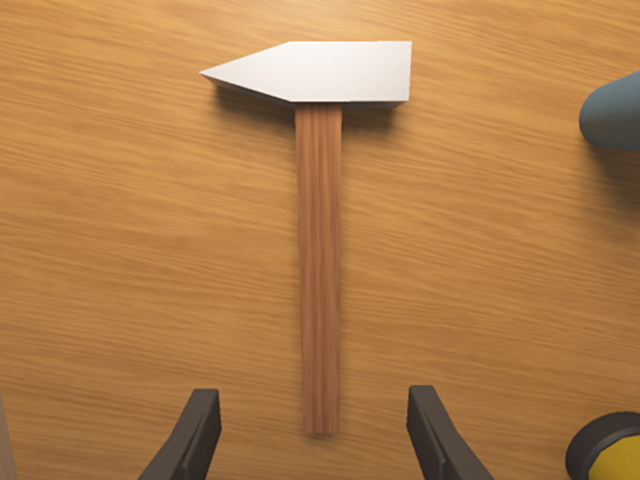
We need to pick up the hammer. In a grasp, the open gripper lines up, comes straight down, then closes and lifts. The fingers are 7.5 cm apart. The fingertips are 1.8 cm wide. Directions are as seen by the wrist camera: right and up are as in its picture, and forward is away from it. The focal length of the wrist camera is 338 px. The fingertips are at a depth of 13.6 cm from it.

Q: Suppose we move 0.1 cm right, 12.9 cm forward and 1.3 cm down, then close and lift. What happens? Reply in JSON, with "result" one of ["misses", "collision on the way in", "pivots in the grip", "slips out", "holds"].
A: {"result": "pivots in the grip"}

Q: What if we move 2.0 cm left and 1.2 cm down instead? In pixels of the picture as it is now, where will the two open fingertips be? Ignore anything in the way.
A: [171, 441] and [358, 437]

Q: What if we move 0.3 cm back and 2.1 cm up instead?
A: [218, 360] and [409, 358]
